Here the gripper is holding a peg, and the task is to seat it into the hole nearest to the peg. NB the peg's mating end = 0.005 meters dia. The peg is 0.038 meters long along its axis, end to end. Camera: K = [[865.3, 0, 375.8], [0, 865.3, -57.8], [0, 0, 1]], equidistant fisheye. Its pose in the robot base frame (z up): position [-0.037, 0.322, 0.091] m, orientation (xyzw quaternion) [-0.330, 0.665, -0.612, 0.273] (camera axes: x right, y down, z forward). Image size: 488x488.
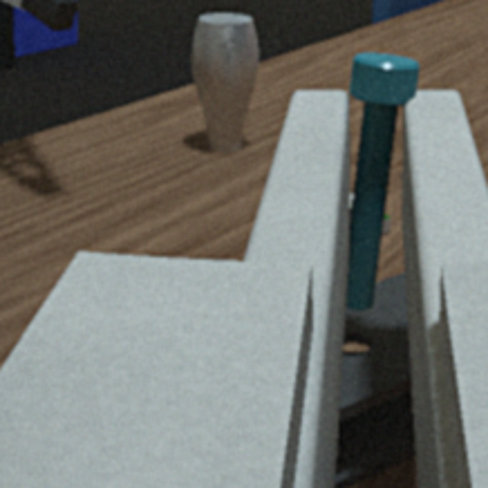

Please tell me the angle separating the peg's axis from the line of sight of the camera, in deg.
64.5°
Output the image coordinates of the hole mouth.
(353, 341)
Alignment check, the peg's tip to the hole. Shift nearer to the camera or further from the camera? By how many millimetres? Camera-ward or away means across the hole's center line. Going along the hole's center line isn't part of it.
further, 2 mm
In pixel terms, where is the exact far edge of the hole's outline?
(354, 331)
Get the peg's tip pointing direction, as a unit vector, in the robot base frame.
[-0.01, 0.11, -0.99]
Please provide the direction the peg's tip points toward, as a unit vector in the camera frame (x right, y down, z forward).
[-0.12, 0.99, 0.03]
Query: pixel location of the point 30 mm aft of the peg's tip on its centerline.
(380, 112)
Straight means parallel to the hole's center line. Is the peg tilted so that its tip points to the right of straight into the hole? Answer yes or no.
no
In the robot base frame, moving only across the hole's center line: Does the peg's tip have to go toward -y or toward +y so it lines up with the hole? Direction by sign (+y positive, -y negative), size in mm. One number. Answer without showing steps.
-1
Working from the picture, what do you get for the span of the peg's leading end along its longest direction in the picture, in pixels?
34 px
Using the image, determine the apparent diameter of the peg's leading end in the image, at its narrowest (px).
14 px
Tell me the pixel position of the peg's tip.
(356, 303)
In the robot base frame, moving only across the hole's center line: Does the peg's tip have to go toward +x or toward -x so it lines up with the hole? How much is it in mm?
+x, 2 mm
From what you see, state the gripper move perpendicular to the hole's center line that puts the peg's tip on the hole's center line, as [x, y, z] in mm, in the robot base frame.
[2.0, -1.4, 0.0]
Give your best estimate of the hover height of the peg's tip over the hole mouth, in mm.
9 mm
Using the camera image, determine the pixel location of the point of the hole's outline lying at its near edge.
(353, 351)
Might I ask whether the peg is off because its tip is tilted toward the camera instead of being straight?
Yes
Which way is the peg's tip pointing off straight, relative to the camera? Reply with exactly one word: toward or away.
toward
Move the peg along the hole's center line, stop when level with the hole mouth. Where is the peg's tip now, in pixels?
(354, 350)
